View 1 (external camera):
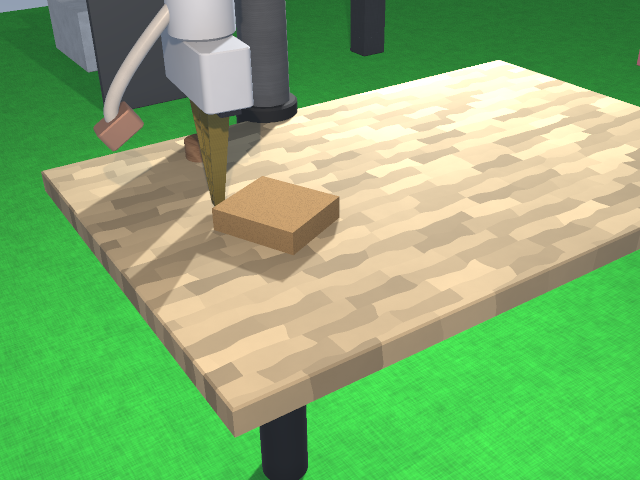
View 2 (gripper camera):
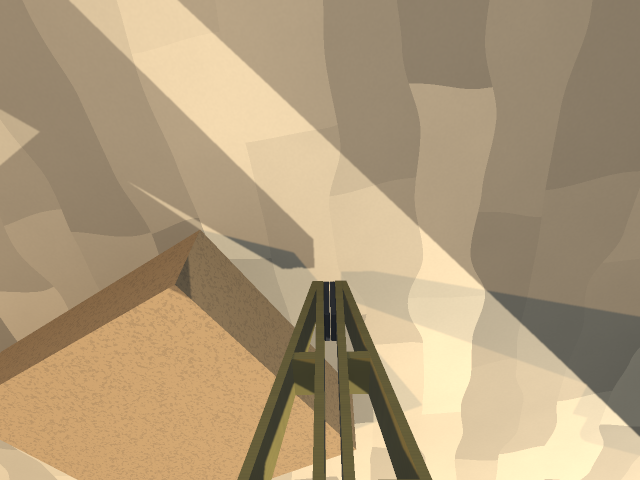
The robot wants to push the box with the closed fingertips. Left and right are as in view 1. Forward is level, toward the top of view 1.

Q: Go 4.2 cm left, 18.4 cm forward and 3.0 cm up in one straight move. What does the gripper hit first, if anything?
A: Nothing
